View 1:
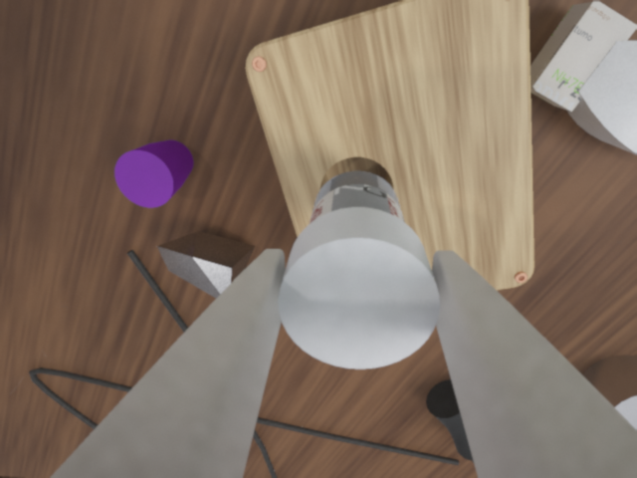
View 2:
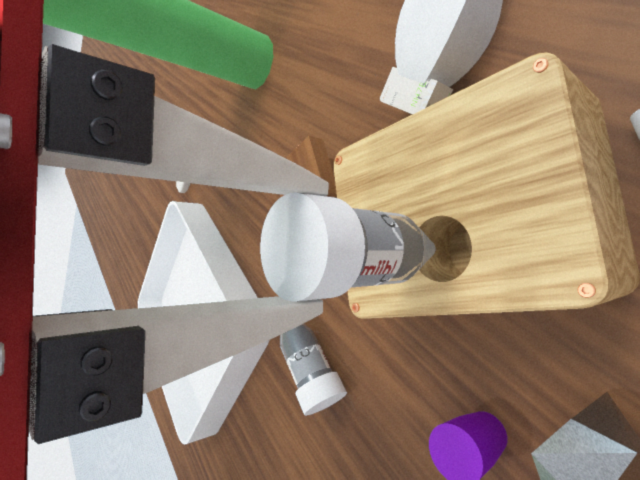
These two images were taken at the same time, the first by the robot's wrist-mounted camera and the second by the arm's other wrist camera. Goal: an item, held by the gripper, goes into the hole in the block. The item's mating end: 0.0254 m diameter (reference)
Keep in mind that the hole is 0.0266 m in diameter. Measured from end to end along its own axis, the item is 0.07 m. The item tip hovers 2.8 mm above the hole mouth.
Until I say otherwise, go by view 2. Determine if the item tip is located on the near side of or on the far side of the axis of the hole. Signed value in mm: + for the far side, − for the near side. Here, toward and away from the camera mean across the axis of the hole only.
+3.5

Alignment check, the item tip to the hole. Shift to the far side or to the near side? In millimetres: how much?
near side, 3.5 mm
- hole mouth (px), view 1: (356, 193)
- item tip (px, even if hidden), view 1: (355, 186)
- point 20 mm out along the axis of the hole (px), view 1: (356, 215)
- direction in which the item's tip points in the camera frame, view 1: [0.08, -0.46, 0.89]
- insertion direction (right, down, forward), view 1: [0.08, -0.46, 0.89]
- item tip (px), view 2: (428, 248)
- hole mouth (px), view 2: (440, 248)
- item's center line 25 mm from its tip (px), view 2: (389, 248)
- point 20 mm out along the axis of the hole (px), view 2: (410, 248)
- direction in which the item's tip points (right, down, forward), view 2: [0.74, 0.02, 0.67]
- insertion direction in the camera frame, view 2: [0.74, 0.02, 0.67]
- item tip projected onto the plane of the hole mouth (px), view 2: (432, 249)
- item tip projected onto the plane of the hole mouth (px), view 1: (355, 183)

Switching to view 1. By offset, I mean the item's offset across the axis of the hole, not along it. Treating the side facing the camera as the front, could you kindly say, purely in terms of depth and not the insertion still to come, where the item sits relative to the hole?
In front of it

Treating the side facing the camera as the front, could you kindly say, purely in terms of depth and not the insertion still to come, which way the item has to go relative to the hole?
Toward the back
